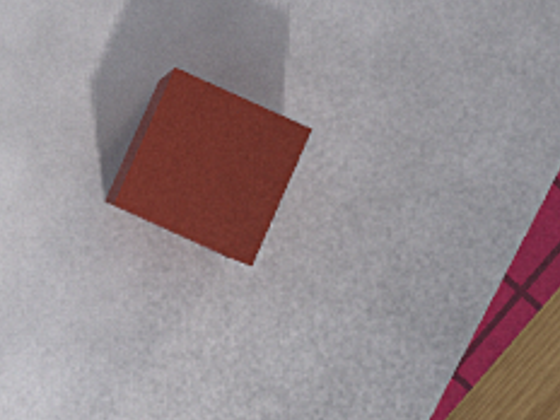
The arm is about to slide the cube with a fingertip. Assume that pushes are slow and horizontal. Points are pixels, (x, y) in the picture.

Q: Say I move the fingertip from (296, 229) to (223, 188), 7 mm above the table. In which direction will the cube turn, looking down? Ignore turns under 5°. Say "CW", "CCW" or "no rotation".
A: no rotation

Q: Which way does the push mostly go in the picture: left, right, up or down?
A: left
